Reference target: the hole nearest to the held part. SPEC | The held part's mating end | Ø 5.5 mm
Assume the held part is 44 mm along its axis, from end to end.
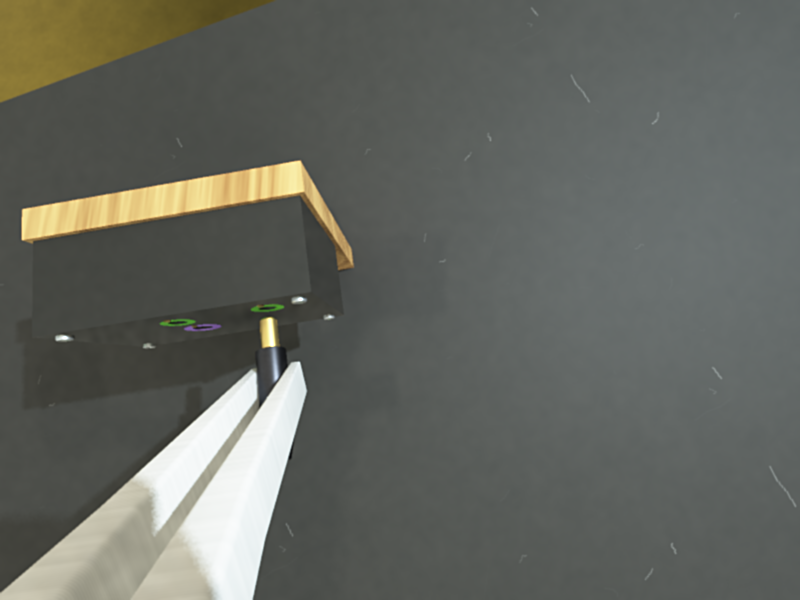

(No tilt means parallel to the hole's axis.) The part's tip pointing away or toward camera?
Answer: away
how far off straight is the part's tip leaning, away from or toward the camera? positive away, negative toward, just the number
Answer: +11°
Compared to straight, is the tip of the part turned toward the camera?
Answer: No
